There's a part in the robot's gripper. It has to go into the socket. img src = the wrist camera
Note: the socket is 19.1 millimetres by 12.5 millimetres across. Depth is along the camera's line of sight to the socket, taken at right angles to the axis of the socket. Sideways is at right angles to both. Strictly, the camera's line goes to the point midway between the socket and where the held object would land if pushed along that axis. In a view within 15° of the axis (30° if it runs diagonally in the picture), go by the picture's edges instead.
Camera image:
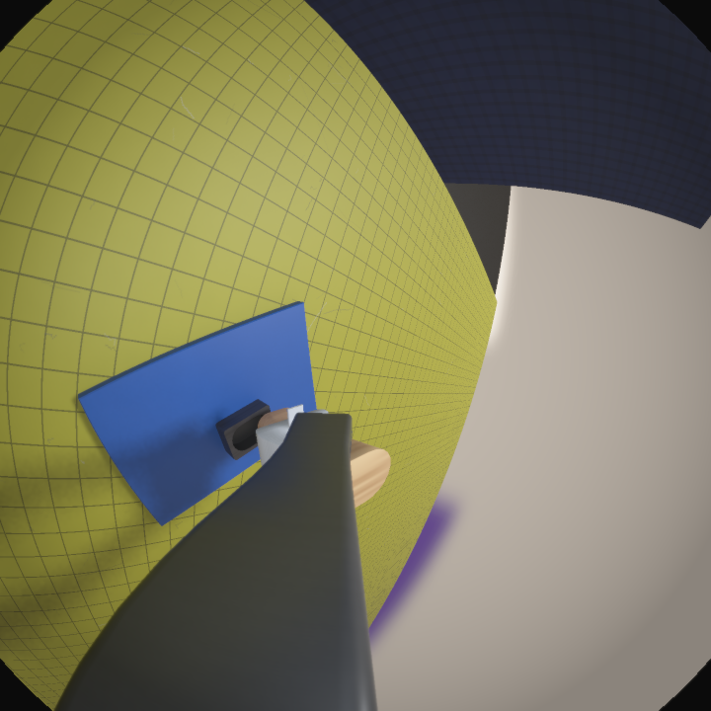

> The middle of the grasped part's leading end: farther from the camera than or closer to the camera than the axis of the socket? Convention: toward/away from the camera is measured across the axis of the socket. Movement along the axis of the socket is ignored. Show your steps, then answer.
Tip at [277, 422], socket at [251, 432]
Gap along the axis ≈ 5.3 mm
Pushed straight in, it lands at [269, 417]
Its miss has a component of 6.2 px farther from the camera
Scale that way ≈ 1.73 px/mm
Offset = 6.2 / 1.73 = 3.6 mm
Final answer: Farther
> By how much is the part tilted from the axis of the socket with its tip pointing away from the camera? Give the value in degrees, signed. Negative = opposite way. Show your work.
Tip at [277, 422]
10 mm back along its center line: [289, 433]
If it were straight, that would be at [293, 432]
The difference has a component of 2.6 px closer to the camera
At about 1.67 px/mm, that's 2.6 / 1.67 = 1.6 mm
Its back end leans asin(1.6 / 10) = 9° that way, so its tip points farther from the camera
Final answer: +9
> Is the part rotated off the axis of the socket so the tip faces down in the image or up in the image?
Up
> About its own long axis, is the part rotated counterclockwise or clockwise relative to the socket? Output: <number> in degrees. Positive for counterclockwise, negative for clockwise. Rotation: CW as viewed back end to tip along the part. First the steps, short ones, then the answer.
Across its tip, its midline runs from [258, 428] to [295, 416]
Matched to the socket, that would run from [258, 431] to [295, 413]
So it's rolled about 9° clockwise
Final answer: -9
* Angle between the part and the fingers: 42 degrees
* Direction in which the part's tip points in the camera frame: [-0.65, -0.26, 0.71]
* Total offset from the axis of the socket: 10.3 mm
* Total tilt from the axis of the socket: 12 degrees
